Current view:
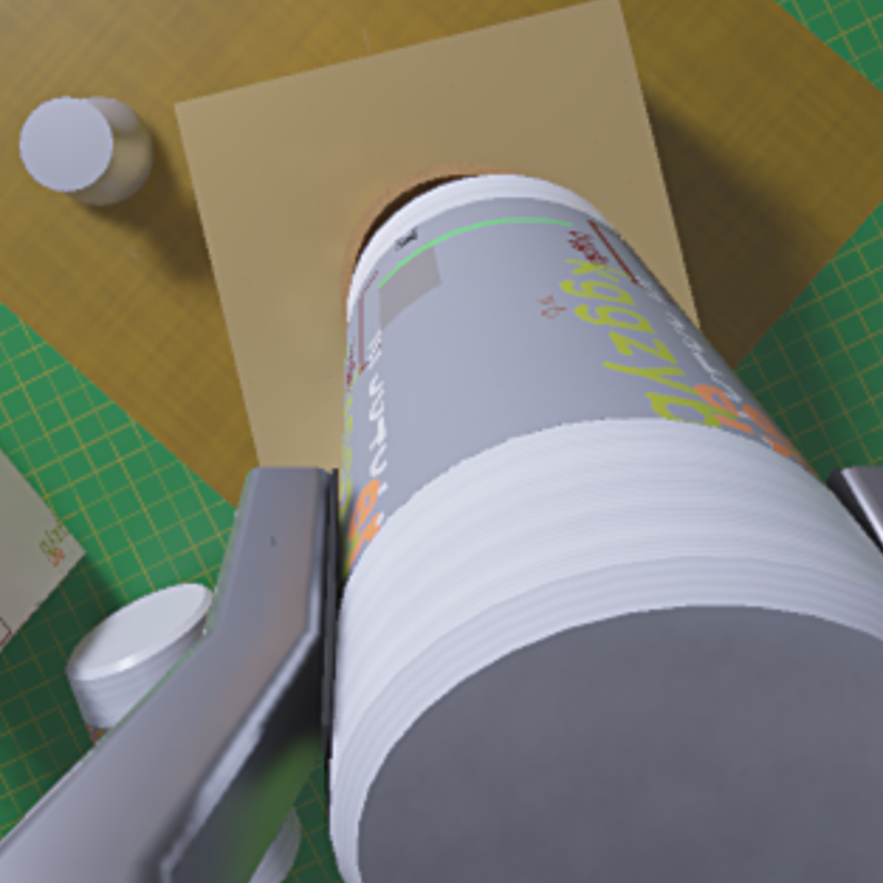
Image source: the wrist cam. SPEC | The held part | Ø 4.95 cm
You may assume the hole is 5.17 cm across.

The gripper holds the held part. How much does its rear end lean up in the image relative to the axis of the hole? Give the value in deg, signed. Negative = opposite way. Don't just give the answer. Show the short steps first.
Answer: Leading end at [491, 308]
50 mm back along its center line: [557, 507]
If it were straight, that would be at [553, 361]
The difference has a component of 152.5 px down in the image
At about 8.91 px/mm, that's 152.5 / 8.91 = 17.1 mm
Its rear end leans asin(17.1 / 50) = 20° that way, so its leading end points up in the image
Answer: -20
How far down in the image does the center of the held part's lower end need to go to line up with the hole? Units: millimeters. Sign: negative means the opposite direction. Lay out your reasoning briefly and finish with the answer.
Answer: Leading end at [491, 308], hole at [463, 285]
Gap along the axis ≈ 47.7 mm
Pushed straight in, it lands at [463, 283]
Its miss has a component of 2.0 px up in the image
Scale that way ≈ 4.32 px/mm
Offset = 2.0 / 4.32 = 0.5 mm
Answer: 0.5
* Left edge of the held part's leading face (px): [360, 309]
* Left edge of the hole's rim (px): [352, 285]
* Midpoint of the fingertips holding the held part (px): [569, 532]
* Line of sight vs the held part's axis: 28 degrees
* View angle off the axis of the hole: 8 degrees
